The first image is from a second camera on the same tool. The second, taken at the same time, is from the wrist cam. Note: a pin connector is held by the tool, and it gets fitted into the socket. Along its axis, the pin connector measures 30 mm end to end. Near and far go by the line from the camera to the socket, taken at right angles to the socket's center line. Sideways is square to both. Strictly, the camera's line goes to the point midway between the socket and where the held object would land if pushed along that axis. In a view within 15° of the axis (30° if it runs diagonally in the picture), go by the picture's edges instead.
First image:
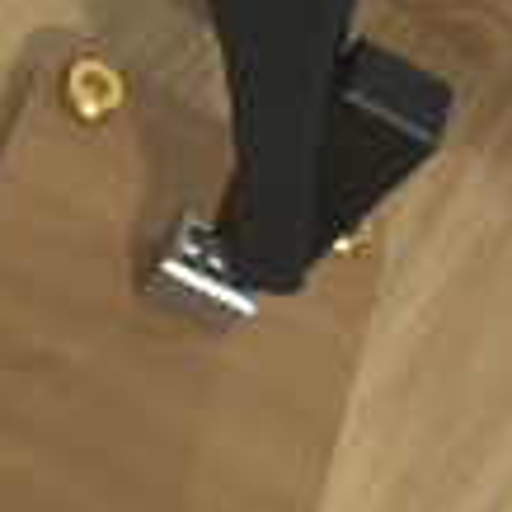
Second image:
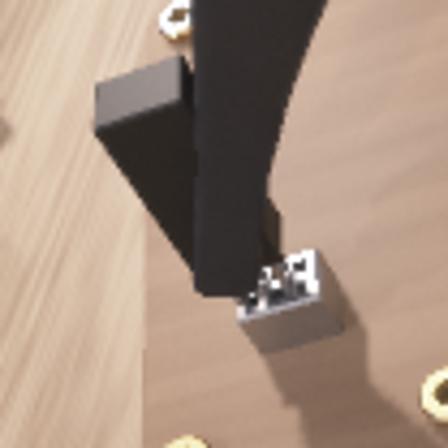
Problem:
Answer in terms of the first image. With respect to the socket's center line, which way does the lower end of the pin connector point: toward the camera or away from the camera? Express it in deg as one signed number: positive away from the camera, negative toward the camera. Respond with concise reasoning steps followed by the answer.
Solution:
If it were straight, the pin connector would be seen about 39° from end-on
It's seen about 38° from end-on
Its back end leans 39 - 38 = 1° toward the camera, so its lower end points away from the camera
Answer: 1
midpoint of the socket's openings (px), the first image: (218, 258)
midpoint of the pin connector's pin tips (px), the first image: (231, 261)
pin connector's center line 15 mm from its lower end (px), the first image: (311, 181)
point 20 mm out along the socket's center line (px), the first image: (329, 144)
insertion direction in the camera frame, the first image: [-0.43, 0.37, 0.83]
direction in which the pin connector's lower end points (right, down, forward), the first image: [-0.42, 0.36, 0.84]
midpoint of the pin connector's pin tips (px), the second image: (264, 286)
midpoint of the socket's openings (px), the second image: (276, 283)
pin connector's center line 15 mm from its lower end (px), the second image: (204, 194)
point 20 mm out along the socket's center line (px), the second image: (193, 159)
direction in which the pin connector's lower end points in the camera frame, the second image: [0.44, 0.51, 0.74]
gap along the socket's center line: 0.2 mm
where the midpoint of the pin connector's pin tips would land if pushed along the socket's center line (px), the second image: (265, 287)
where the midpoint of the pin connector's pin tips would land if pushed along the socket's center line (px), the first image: (230, 262)
